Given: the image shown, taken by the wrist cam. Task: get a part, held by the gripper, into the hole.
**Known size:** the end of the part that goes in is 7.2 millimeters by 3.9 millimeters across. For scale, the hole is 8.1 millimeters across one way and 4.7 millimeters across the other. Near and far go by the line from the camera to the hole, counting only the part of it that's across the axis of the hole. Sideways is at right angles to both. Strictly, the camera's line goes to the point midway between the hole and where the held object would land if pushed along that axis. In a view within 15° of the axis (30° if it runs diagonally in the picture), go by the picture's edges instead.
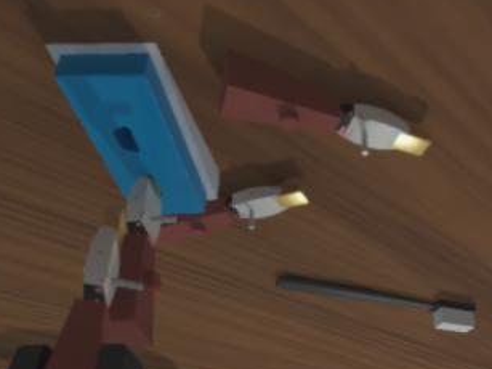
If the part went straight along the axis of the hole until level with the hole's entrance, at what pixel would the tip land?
(132, 142)

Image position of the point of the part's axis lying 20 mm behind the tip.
(100, 278)

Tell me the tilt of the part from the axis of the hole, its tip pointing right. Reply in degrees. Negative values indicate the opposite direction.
1.1

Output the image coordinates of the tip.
(116, 213)

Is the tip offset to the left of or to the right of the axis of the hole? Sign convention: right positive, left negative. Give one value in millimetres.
1.5

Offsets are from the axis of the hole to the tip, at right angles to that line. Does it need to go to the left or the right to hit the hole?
left

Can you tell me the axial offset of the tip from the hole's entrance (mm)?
25.6

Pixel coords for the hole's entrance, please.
(126, 139)

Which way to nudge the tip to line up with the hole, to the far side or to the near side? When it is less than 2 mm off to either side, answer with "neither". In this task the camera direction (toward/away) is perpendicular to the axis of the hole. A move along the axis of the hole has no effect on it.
neither

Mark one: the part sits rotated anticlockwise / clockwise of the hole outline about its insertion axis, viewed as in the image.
clockwise

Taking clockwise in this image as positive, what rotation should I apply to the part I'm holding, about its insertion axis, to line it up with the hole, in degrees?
-18.7°
